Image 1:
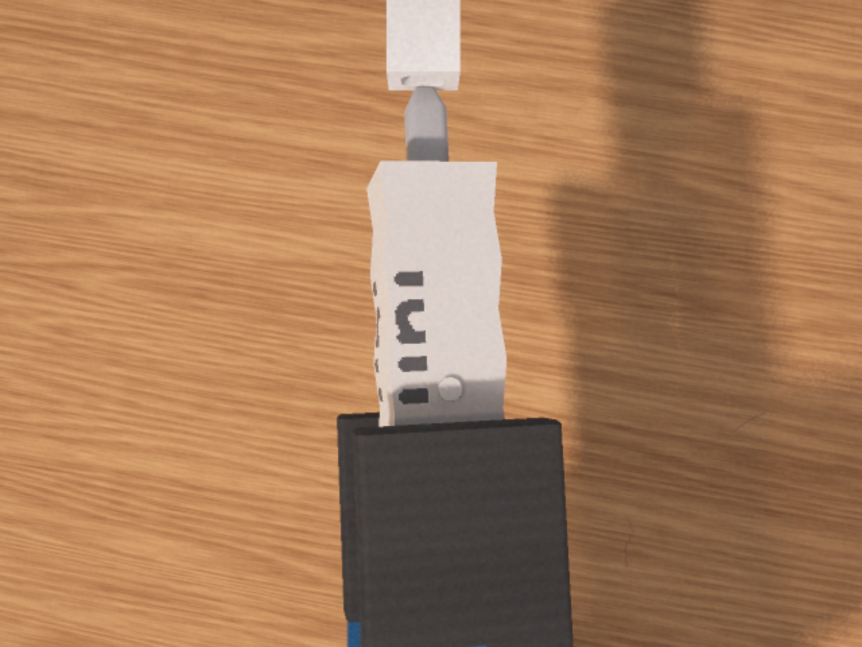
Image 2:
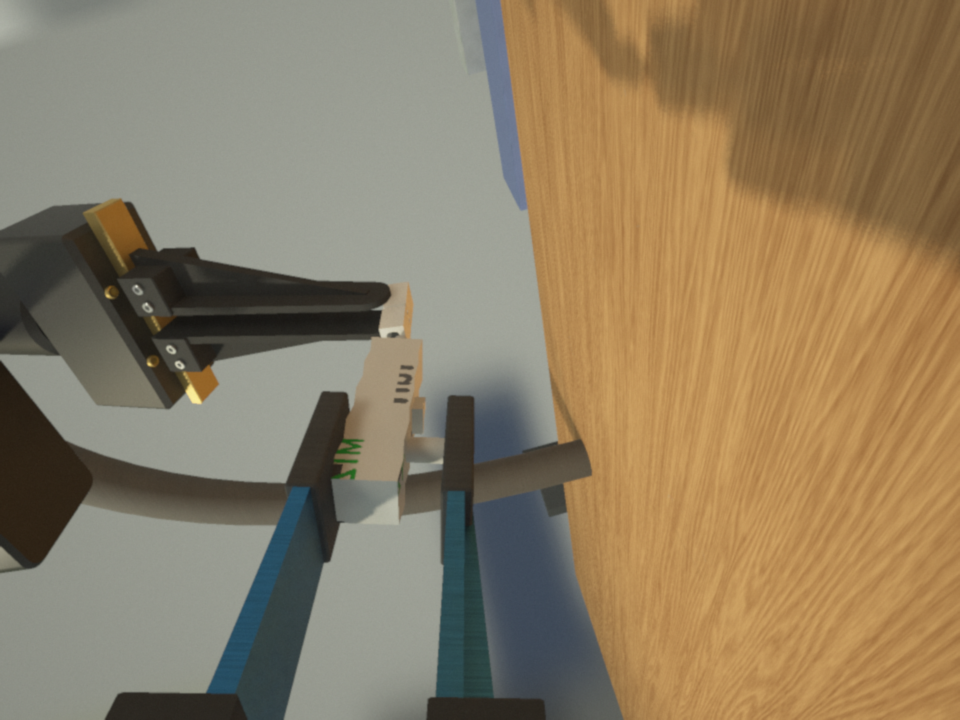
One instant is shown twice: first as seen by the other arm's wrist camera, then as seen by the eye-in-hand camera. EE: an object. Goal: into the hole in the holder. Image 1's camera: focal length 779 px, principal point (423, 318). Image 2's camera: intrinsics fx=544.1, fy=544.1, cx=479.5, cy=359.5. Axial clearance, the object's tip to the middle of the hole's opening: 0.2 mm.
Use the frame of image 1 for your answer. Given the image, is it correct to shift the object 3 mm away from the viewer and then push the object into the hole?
Not yet. That move goes the wrong way. Tilt the object's rear end 2.5° to the left and 2.4° away from the viewer, pivoting on its tip. Turn it 10.7° anticlockwise, as seen from its rear end. Shift the object 3 mm toward the viewer. Then push it straight in.
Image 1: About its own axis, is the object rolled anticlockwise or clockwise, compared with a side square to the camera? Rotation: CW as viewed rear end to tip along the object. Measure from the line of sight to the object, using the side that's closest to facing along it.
clockwise
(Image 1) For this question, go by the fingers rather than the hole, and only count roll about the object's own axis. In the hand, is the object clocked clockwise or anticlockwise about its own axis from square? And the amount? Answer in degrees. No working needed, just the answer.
clockwise, 0.7°
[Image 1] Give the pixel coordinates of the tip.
(424, 89)
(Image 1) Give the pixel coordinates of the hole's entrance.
(423, 81)
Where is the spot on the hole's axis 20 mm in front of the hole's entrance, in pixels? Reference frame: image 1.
(423, 218)
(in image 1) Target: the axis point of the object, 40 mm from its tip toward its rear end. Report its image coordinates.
(436, 357)
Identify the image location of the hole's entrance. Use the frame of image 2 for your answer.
(394, 339)
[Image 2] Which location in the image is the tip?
(402, 338)
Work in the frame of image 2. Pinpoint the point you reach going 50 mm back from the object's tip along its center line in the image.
(381, 432)
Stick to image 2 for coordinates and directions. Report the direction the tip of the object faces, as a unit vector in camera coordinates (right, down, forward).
[0.00, -0.55, 0.83]
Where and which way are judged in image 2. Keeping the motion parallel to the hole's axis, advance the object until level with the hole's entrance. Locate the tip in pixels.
(402, 338)
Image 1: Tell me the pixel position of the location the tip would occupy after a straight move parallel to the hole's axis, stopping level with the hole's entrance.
(424, 87)
